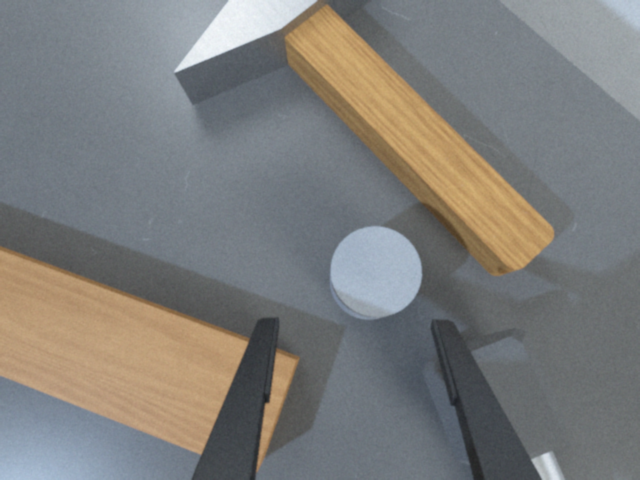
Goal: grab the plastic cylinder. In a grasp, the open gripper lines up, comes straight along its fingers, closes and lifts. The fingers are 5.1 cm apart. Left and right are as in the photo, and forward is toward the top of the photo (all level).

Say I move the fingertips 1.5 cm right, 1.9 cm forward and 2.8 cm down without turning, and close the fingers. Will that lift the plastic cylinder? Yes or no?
Yes

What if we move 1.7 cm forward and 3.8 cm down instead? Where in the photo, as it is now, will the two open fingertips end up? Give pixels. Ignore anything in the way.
(288, 283) and (408, 284)

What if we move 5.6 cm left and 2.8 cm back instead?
(106, 409) and (262, 411)

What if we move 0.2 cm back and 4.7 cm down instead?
(289, 329) and (406, 330)

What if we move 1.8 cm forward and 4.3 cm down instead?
(290, 283) and (406, 284)

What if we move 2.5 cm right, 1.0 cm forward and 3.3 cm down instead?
(348, 298) and (472, 300)

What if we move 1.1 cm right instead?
(311, 321) and (463, 323)

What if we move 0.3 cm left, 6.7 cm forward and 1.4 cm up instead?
(270, 119) and (421, 119)
